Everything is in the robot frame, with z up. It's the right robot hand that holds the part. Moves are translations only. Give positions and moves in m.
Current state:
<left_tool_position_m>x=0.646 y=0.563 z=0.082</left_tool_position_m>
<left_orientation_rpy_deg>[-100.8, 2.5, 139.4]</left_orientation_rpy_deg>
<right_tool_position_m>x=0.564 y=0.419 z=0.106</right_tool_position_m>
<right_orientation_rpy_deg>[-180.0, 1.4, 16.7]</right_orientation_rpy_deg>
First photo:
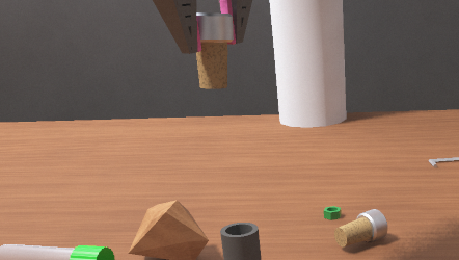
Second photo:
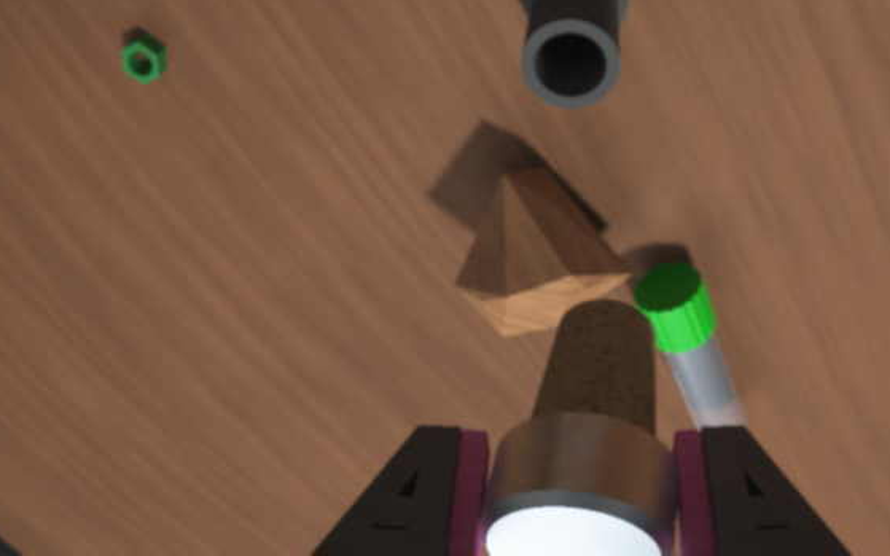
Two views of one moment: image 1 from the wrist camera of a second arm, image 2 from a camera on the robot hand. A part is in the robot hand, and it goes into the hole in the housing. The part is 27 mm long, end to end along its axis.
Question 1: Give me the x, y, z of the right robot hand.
x=0.564 y=0.419 z=0.106

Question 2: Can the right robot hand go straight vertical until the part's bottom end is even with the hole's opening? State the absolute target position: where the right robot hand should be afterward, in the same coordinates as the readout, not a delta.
x=0.564 y=0.419 z=0.043

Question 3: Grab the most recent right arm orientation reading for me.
[-180.0, 1.4, 16.7]

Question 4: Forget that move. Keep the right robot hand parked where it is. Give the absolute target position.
x=0.564 y=0.419 z=0.106
